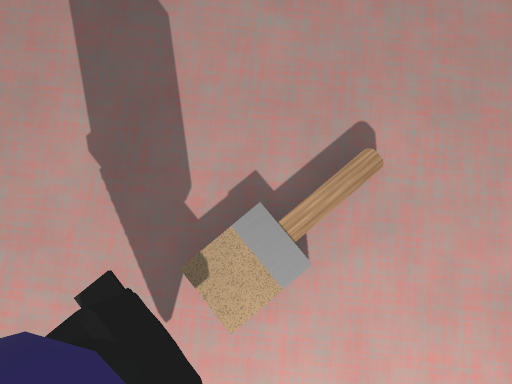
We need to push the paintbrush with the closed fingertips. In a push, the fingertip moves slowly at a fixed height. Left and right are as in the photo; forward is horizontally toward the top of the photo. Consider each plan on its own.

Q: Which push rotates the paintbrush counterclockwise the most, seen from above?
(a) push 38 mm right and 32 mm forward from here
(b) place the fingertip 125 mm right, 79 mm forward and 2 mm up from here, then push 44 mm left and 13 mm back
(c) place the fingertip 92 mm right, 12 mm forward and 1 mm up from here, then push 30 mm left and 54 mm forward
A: (b)

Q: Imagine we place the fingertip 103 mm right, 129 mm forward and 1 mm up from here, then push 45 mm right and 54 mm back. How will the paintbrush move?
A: It slides, and turns clockwise by about 30° (seen from above).

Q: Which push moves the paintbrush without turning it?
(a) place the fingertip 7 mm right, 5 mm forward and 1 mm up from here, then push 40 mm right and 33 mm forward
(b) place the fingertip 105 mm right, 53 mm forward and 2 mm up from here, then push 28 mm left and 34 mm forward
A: (a)
